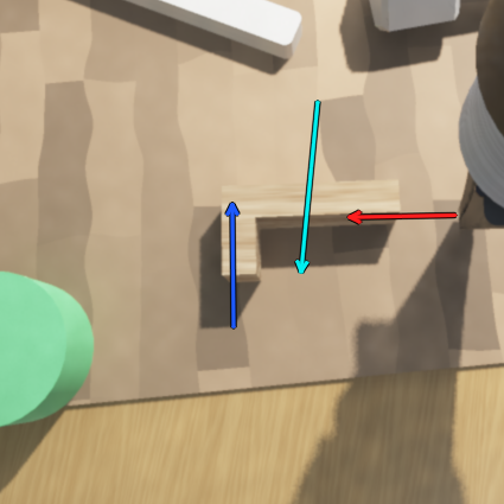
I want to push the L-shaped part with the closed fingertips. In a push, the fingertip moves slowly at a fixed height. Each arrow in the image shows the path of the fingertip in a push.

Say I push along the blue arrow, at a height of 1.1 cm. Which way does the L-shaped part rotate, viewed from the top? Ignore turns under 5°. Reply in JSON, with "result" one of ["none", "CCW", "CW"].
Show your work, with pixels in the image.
The push goes from (233, 326) to (232, 204).
In the image, it goes mostly up.
The center of mass is at (294, 216).
The push's line passes left of the center of mass.
Pushing up, left of the center of mass, turns it clockwise.
Answer: {"result": "CW"}
